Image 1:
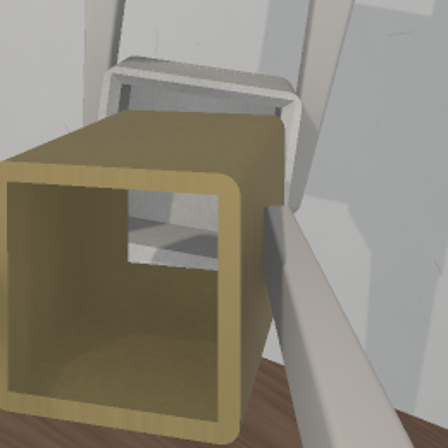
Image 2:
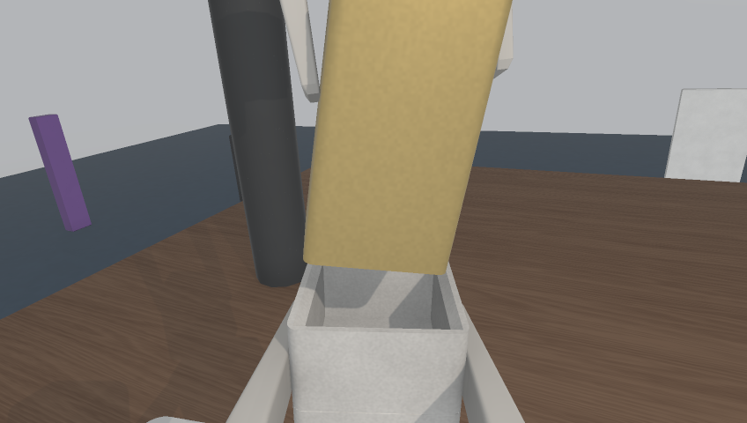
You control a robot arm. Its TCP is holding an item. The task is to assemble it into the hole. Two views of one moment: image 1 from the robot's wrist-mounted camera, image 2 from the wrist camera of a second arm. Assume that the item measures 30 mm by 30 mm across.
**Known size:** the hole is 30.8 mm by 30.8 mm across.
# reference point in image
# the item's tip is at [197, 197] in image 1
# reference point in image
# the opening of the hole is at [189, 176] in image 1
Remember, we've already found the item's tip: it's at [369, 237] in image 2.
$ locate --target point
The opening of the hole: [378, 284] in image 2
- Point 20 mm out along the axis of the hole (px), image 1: [182, 203]
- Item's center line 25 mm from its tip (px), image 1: [165, 233]
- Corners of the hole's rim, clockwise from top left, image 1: [120, 84], [282, 109], [259, 270], [99, 240]
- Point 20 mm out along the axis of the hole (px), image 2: [379, 206]
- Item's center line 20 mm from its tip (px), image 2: [383, 155]
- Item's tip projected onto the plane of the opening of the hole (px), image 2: [368, 282]
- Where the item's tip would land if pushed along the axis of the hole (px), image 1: [200, 182]
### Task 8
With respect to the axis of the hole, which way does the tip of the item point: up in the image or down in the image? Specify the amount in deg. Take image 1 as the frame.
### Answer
1° down
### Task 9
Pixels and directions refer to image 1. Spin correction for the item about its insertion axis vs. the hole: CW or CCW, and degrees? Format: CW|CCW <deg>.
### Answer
CW 8
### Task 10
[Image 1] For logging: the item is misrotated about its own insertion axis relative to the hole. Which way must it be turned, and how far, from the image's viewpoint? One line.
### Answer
clockwise 8 degrees
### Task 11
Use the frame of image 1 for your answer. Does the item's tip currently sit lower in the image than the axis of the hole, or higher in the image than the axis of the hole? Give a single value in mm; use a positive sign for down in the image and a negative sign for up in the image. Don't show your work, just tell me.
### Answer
1.0
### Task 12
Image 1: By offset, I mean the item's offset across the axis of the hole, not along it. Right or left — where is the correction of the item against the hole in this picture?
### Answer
Left
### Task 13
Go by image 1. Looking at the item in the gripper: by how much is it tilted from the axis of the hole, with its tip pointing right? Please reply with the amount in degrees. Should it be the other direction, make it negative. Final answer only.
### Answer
8
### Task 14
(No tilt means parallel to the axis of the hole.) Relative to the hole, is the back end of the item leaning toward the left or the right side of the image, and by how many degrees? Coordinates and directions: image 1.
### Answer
Toward the left side, 8 degrees
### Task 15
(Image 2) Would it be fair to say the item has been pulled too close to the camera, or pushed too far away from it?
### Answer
pushed
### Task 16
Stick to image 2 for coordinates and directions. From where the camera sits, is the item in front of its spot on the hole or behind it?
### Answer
behind
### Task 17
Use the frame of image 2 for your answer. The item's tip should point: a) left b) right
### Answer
b
